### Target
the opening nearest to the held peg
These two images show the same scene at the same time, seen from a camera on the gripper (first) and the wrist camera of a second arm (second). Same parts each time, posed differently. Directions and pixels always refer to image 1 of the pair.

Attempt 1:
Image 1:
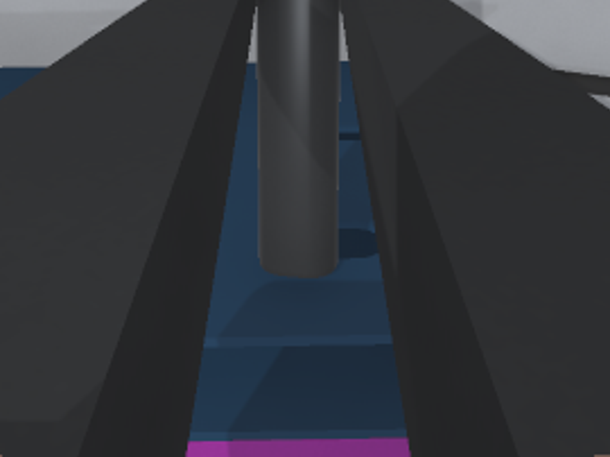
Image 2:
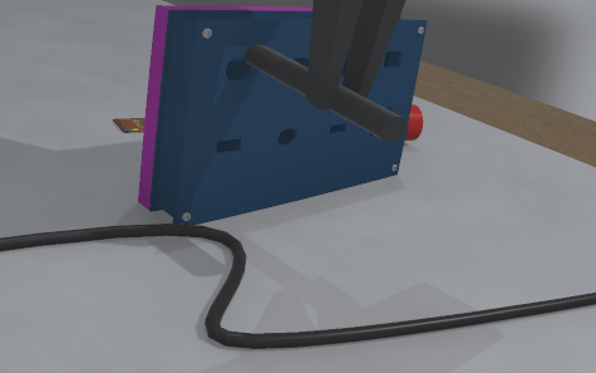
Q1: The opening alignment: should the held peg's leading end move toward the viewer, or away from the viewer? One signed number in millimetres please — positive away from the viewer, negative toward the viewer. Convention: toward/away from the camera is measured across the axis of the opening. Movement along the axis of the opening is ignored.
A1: 6.5
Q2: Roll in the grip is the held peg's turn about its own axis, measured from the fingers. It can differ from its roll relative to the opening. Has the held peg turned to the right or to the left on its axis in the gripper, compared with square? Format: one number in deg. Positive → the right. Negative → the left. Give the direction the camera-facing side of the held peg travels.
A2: -8
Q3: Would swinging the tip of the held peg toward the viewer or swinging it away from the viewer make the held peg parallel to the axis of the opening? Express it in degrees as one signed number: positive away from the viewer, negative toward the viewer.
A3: 5
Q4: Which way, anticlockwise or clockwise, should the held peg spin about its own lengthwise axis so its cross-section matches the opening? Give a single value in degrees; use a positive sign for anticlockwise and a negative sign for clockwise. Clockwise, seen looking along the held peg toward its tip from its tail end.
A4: 8
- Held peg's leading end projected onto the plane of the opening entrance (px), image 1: [298, 264]
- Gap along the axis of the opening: 0.9 mm

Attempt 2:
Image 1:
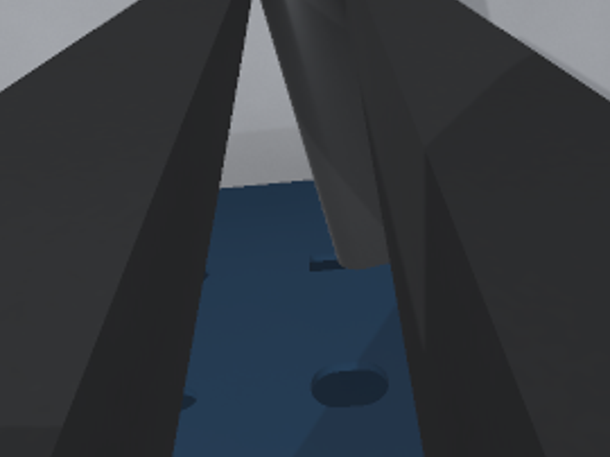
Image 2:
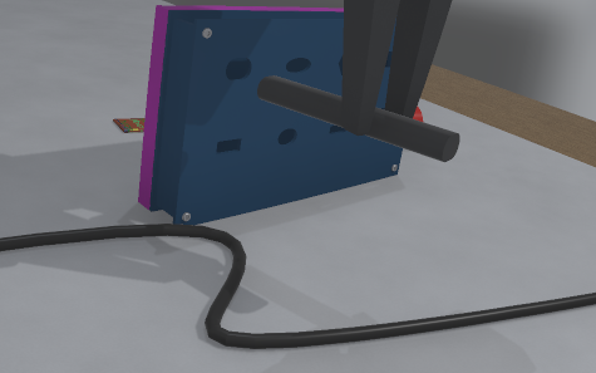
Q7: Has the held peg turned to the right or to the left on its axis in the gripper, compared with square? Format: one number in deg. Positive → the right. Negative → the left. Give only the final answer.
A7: 0
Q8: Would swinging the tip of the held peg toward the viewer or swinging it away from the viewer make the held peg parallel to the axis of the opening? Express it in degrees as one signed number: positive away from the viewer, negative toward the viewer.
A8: -1
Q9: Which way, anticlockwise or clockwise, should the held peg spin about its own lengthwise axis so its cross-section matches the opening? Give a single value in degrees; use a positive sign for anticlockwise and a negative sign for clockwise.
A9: 0
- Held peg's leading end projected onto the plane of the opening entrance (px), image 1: [387, 380]
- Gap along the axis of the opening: 27.1 mm

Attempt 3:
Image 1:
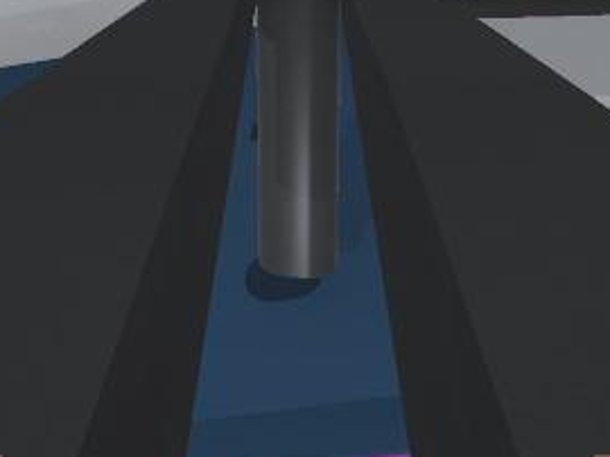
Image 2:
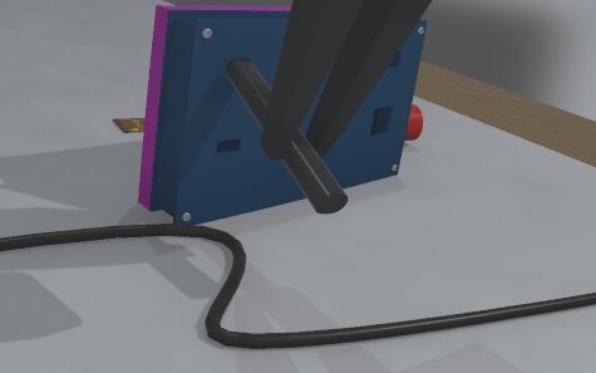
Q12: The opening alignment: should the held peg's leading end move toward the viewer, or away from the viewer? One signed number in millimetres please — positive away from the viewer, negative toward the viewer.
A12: 1.8
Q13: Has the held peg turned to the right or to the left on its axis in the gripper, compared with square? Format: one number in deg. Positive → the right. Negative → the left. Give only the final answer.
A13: -8
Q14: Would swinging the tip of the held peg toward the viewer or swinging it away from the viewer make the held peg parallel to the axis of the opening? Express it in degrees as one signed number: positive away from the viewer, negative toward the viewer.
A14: 18
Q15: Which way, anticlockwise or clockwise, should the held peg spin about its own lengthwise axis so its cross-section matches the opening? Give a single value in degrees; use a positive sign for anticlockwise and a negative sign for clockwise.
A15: 8
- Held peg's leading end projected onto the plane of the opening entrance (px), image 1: [303, 276]
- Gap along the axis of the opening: 4.8 mm

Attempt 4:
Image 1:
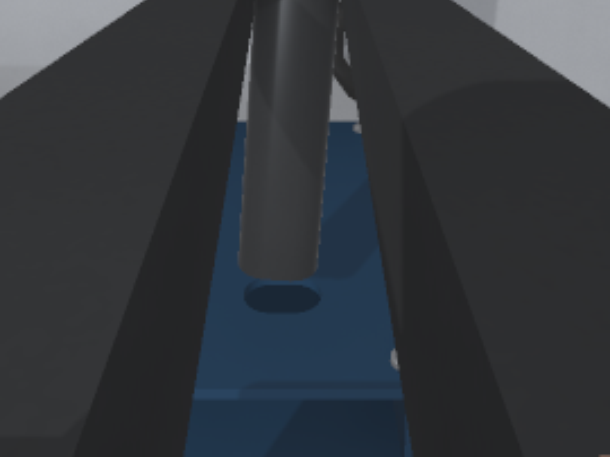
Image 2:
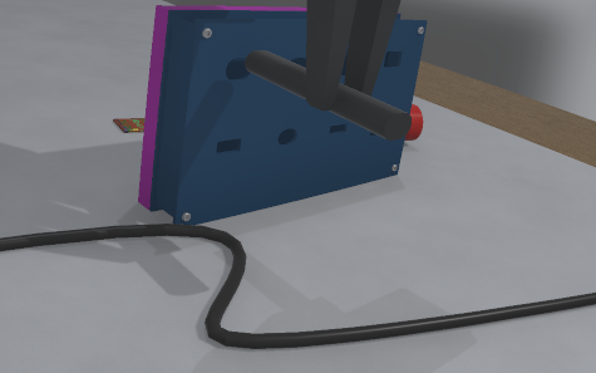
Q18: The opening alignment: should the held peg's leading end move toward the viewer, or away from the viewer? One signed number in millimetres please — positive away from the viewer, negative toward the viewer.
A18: 6.3
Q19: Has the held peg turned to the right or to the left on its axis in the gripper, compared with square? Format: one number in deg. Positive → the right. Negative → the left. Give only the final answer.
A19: 0
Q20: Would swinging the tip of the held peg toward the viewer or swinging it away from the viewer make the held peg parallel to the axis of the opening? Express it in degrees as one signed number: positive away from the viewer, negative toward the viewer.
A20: 1
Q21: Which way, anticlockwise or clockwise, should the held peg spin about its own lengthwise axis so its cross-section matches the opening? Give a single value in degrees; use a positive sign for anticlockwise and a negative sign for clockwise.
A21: 0
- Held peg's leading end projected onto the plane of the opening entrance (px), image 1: [278, 318]
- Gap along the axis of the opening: 10.8 mm
